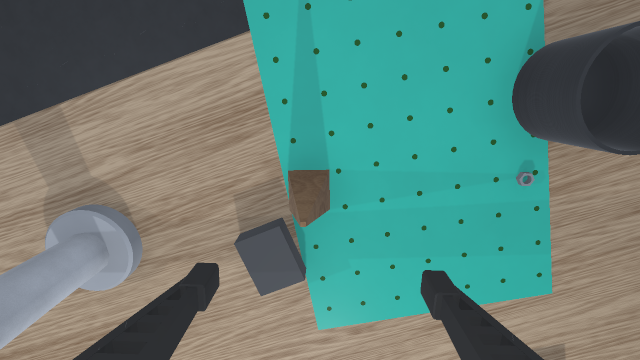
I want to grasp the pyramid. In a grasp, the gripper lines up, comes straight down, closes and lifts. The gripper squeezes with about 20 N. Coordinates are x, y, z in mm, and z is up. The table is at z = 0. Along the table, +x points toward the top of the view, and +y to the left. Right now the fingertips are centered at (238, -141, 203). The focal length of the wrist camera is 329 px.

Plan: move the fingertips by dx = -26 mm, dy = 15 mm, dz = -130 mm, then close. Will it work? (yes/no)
yes
